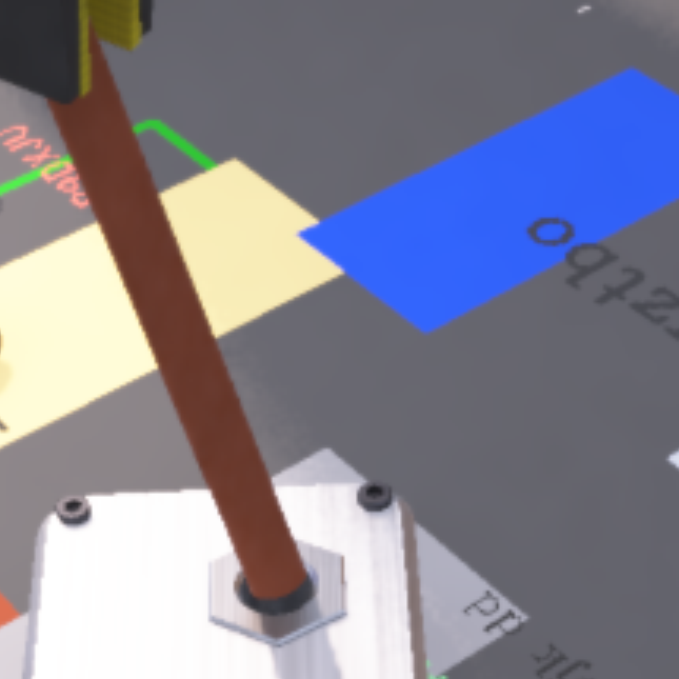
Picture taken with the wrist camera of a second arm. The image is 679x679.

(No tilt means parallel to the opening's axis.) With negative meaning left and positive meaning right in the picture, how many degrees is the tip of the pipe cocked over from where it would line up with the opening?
14.3°
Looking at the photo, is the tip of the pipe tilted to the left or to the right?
To the right.
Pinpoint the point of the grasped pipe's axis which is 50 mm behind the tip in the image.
[146, 254]
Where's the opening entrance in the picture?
[276, 584]
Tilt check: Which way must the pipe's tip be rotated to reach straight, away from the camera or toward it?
The tip must be rotated 12.1° away from the camera.
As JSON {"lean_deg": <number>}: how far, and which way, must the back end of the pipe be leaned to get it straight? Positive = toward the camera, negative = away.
{"lean_deg": 12.1}
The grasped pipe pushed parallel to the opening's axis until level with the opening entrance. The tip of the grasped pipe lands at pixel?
[279, 592]
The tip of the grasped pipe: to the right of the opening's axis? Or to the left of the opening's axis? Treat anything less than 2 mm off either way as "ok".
ok
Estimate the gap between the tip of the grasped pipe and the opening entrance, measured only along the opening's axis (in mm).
2 mm
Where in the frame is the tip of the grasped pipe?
[278, 580]
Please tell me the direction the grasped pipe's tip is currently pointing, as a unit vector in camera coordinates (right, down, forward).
[0.29, 0.76, 0.58]
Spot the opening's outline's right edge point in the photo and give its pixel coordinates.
[313, 581]
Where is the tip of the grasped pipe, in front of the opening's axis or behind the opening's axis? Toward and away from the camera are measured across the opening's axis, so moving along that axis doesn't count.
in front
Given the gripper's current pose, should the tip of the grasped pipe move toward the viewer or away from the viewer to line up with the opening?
away
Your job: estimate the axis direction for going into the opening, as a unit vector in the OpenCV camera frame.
[0.02, 0.66, 0.75]
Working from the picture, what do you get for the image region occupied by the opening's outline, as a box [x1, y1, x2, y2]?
[239, 557, 313, 611]
